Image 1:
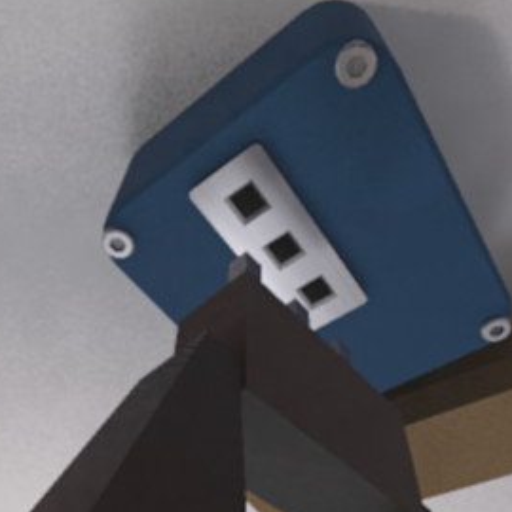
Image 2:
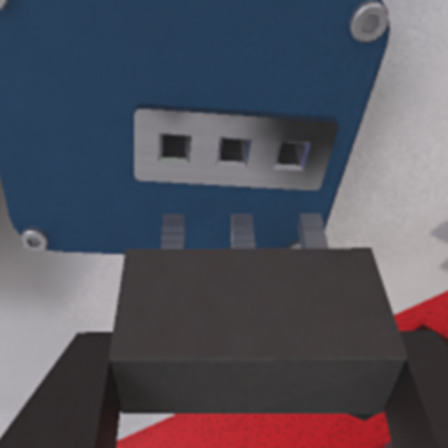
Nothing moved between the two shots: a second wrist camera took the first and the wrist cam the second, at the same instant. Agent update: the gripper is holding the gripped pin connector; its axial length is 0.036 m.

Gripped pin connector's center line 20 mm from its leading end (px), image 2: [247, 303]
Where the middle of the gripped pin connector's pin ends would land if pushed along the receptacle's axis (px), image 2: [232, 158]
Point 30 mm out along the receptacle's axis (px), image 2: [247, 251]
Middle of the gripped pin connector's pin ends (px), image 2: [241, 221]
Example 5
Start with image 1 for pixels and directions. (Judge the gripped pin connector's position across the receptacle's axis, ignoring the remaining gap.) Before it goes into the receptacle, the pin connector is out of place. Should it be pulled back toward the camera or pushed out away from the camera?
Pushed out
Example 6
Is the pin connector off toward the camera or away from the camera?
toward the camera
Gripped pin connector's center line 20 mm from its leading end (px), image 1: [300, 396]
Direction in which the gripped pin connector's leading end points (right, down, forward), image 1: [0.01, -0.73, 0.68]
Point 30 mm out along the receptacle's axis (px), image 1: [288, 349]
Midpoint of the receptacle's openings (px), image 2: [233, 152]
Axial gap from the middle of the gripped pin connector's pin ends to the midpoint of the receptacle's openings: 20.6 mm
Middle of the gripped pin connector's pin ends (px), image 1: [293, 310]
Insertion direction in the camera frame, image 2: [-0.03, -0.74, 0.68]
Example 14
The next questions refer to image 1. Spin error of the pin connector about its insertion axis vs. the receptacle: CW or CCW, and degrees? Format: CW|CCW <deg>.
CCW 6
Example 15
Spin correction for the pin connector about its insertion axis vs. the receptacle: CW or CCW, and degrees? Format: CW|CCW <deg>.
CW 6
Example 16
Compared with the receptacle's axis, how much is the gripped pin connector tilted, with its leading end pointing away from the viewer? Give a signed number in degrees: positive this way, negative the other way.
-2
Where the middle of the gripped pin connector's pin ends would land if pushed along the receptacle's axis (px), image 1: [290, 247]
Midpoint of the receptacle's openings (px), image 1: [284, 251]
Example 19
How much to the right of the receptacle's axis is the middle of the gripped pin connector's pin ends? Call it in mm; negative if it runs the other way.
1.2
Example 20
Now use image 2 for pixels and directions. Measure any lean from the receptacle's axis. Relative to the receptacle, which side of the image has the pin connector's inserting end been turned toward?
Right
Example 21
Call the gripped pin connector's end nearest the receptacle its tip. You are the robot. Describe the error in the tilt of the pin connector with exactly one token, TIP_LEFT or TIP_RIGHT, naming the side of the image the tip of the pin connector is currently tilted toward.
TIP_RIGHT
